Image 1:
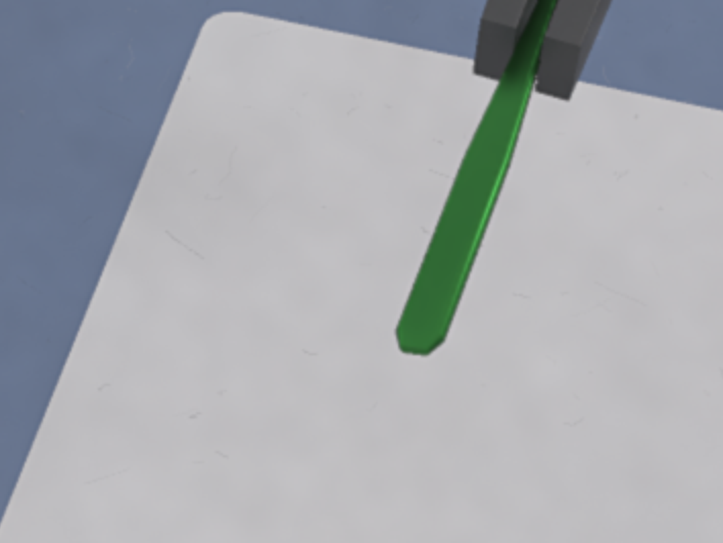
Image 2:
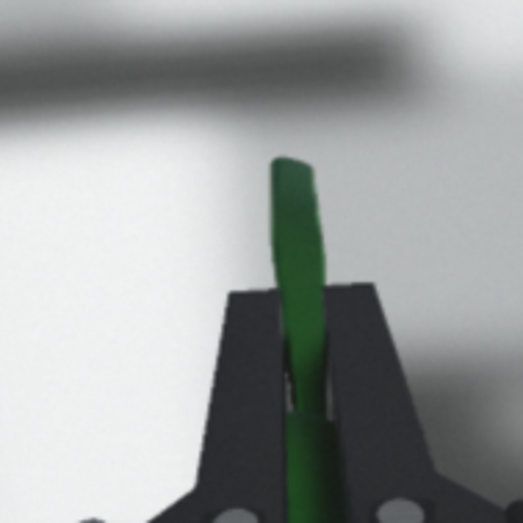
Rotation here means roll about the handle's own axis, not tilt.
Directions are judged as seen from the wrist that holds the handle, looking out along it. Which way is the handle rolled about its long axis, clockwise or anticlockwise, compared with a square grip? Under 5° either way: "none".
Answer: Clockwise
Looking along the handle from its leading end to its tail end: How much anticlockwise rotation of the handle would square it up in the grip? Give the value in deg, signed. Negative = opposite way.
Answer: -18.8
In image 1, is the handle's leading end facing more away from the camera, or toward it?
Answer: Toward
